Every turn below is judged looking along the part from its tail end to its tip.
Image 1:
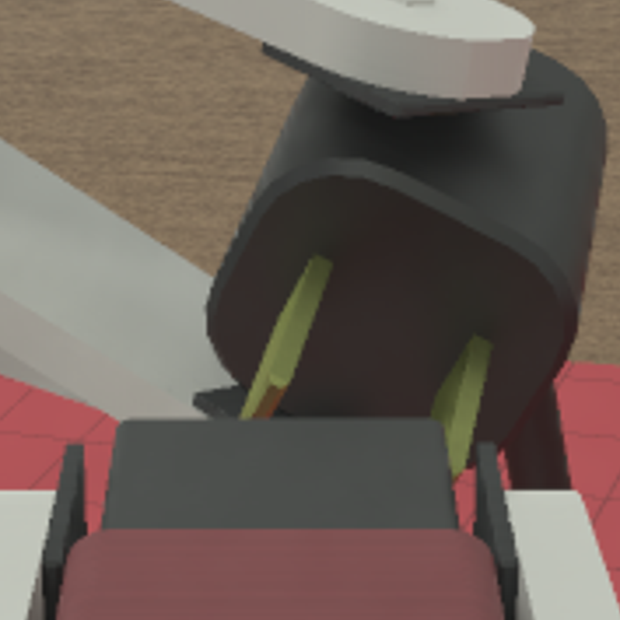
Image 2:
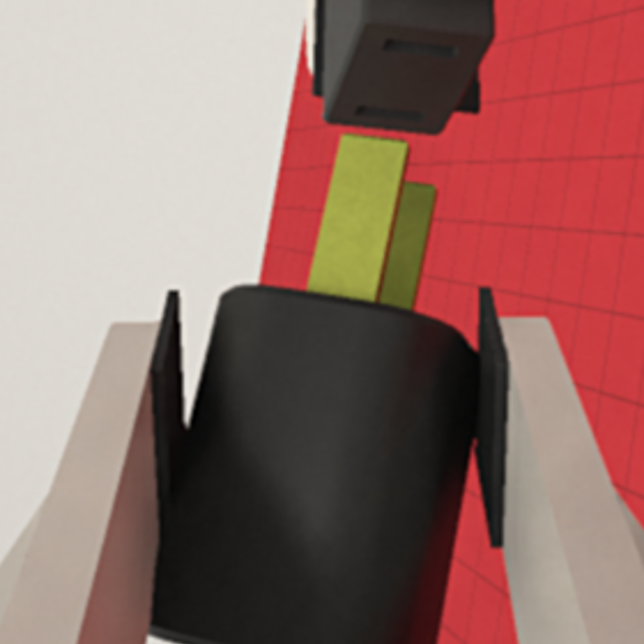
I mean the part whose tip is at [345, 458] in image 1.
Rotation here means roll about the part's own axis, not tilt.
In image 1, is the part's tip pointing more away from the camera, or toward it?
Toward

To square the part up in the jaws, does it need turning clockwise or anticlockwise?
Clockwise
